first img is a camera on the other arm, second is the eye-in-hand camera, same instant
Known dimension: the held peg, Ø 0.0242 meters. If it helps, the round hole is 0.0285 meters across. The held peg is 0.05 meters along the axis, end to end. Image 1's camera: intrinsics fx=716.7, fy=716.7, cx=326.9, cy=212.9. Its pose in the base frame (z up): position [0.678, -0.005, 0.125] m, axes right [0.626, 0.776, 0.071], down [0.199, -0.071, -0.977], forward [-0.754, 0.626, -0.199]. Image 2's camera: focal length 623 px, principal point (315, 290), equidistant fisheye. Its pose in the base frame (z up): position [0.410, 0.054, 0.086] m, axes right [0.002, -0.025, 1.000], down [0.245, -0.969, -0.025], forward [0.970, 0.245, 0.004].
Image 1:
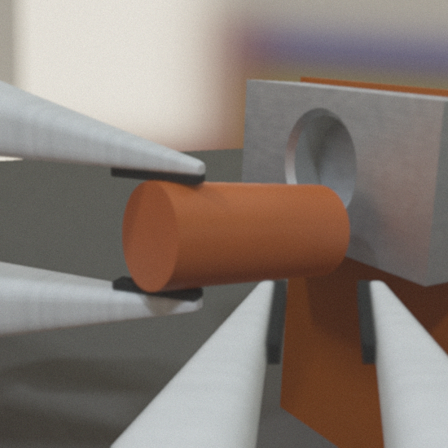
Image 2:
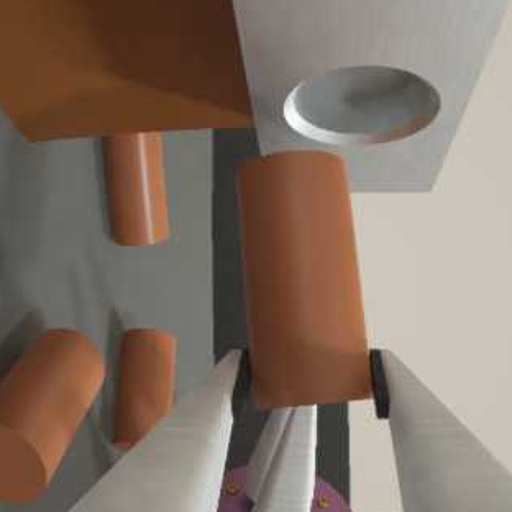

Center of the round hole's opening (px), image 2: (362, 109)
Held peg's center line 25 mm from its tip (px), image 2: (302, 284)
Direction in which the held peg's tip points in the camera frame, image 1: [0.73, -0.01, 0.69]
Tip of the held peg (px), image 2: (291, 172)
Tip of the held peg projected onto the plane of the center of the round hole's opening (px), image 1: (341, 227)

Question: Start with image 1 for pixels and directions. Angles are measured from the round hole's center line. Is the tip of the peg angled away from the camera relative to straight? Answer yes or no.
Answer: yes

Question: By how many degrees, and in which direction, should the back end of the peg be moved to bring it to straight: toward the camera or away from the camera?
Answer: 5°, away from the camera
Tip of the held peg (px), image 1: (317, 230)
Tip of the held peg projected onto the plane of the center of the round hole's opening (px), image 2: (291, 138)

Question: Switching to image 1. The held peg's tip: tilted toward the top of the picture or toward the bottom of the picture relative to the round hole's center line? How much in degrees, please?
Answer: 3 degrees down

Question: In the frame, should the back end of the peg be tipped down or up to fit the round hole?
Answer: down

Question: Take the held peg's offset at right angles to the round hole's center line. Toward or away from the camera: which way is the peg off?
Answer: Toward the camera
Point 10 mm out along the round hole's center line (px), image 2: (365, 152)

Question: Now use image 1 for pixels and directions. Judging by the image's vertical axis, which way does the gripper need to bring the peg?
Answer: Up

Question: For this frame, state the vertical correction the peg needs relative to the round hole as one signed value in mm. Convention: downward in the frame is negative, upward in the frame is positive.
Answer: +17 mm
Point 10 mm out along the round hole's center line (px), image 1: (289, 167)
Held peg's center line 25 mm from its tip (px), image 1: (241, 233)
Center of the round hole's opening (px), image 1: (318, 166)
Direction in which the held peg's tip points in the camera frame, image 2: [-0.10, -0.98, 0.18]

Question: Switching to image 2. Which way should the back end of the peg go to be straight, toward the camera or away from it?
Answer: Toward the camera, by 4°.

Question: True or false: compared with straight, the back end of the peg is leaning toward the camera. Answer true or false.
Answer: false
